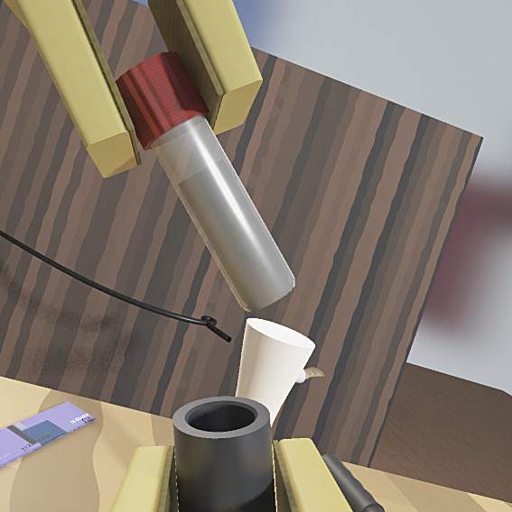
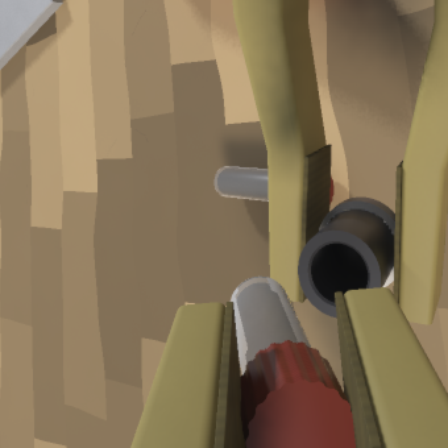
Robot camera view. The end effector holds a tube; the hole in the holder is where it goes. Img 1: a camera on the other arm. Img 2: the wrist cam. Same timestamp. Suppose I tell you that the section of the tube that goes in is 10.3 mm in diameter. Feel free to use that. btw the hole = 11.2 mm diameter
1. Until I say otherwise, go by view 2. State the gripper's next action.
Tilt the tube's back end 25.4° left, pivoting on its tip. Move the tube 10 mm right and 1 mm up in the image. Then push it straight in.
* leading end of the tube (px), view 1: (270, 296)
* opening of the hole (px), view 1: (221, 415)
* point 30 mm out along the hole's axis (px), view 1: (209, 235)
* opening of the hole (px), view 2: (338, 274)
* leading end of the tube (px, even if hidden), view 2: (259, 305)
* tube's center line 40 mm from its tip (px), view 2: (298, 426)
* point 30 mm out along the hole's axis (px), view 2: (295, 330)
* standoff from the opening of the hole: 19 mm
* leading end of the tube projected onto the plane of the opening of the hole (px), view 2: (290, 274)
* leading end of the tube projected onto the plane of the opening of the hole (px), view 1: (277, 408)
